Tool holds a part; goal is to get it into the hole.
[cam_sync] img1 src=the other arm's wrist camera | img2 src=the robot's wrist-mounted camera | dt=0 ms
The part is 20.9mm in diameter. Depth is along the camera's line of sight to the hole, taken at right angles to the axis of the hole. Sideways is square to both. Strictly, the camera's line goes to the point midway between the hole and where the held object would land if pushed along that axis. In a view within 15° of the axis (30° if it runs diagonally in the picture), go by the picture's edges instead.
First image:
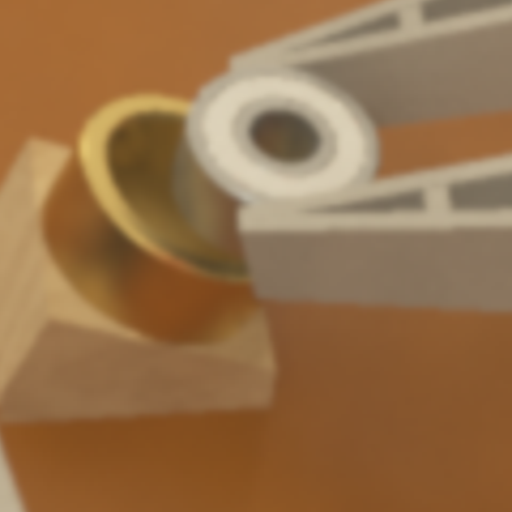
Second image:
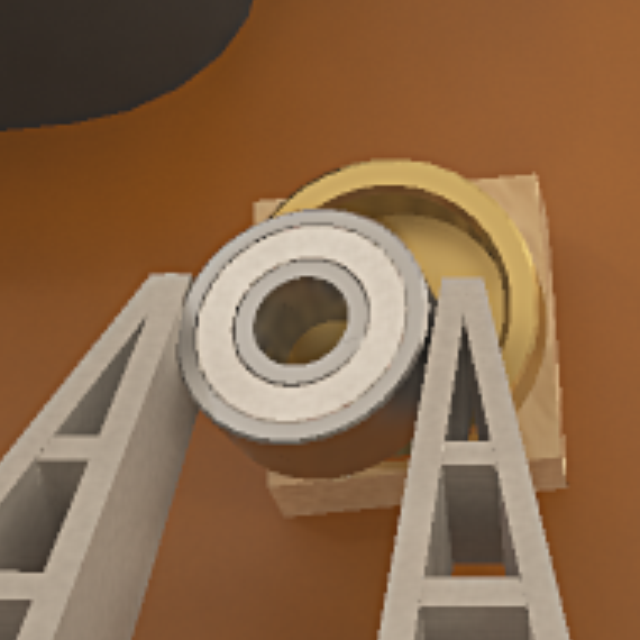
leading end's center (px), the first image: (265, 191)
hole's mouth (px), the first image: (196, 183)
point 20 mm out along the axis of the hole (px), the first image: (282, 56)
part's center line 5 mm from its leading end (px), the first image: (276, 160)
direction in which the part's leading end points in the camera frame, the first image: [-0.13, 0.59, 0.79]
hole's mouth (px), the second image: (385, 306)
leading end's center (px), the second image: (331, 363)
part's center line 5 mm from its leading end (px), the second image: (314, 340)
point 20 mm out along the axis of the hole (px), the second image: (343, 263)
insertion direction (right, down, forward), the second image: [0.00, 0.21, 0.98]
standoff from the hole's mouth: 5.1 mm
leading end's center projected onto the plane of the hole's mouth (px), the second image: (342, 370)
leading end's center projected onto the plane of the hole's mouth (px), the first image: (243, 221)
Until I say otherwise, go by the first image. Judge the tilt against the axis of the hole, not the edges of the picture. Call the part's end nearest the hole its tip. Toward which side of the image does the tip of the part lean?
Right
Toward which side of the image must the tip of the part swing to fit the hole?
Left
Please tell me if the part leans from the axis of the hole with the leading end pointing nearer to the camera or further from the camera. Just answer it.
further
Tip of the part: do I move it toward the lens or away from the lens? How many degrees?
Toward the lens, 12°
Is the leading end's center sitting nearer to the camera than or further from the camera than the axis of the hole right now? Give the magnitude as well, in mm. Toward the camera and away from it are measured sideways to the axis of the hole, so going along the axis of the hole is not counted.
nearer, 0.8 mm
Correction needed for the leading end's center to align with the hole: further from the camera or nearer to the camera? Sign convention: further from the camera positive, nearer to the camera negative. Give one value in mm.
0.8
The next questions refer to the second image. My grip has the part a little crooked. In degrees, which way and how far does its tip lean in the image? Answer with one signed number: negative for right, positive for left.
-6°
